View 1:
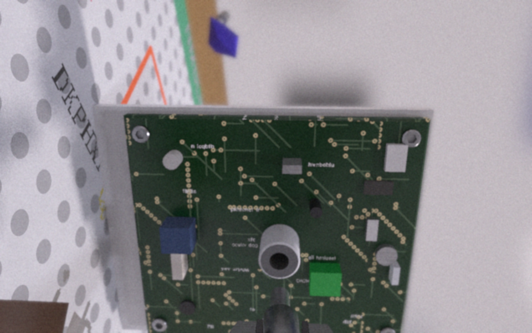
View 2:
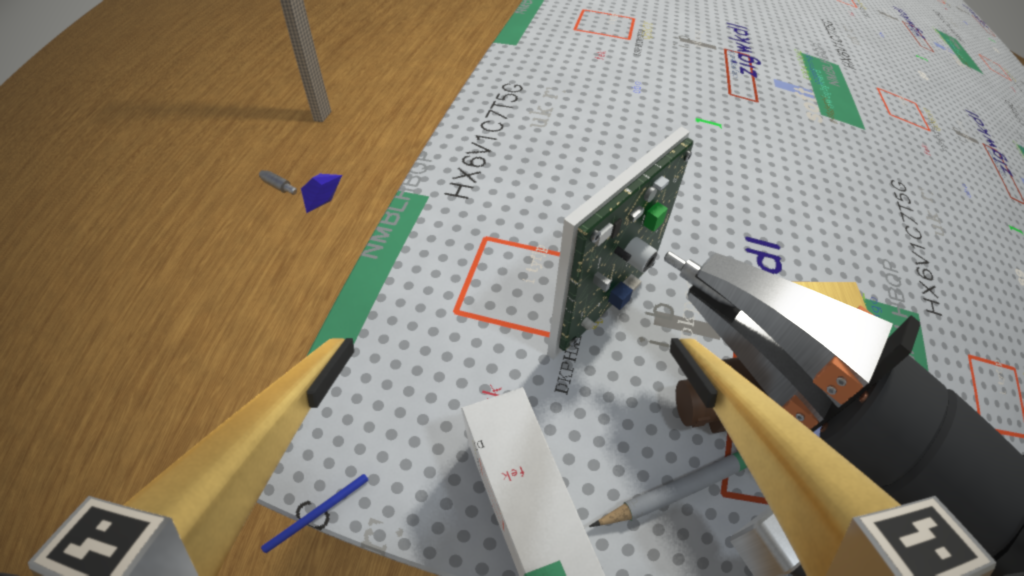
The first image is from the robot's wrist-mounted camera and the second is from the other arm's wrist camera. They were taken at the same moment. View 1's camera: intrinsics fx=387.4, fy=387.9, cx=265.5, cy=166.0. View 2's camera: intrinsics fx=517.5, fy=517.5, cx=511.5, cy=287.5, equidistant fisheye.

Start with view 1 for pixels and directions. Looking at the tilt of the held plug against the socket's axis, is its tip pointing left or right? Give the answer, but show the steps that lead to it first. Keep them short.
Tip at (279, 292)
10 mm back along its center line: (280, 316)
If it were straight, that would be at (279, 315)
The difference has a component of 1.3 px right
At about 3.65 px/mm, that's 1.3 / 3.65 = 0.4 mm
Its tail end leans asin(0.4 / 10) = 2° that way, so its tip points left
=> left

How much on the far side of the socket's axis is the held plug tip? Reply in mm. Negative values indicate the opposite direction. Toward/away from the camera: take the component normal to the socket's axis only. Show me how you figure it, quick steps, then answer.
View 1: tip at (279, 292), socket at (279, 261)
View 2: tip at (666, 255), socket at (650, 262)
Let g be the gap along the axis, d the offset away from view 1's camera, and s the offset to the right in view 1
s ≈ 0.5 mm
In view 1 it looks 9.2 mm out along the axis: 0.52 g + 0.85 d = 9.2
In view 2 it looks 4.4 mm out along the axis: 0.97 g + 0.14 d - 0.17 s = 4.4
Solving: g = 3.4 mm, d = 8.8 mm
=> 8.8

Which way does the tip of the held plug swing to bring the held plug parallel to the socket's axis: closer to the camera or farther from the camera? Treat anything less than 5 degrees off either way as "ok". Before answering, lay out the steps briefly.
If it were straight, the held plug would be seen about 36° from end-on
It's seen about 37° from end-on
Its tail end leans 37 - 36 = 1° farther from the camera, so its tip points closer to the camera
=> ok
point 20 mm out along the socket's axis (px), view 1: (277, 304)
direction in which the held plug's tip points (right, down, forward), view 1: [0.02, -0.33, 0.95]
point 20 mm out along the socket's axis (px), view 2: (684, 286)
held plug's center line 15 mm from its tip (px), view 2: (692, 272)
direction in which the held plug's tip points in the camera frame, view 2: [-0.73, -0.54, 0.42]
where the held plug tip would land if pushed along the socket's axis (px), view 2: (660, 251)
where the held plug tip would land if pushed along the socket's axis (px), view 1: (280, 286)
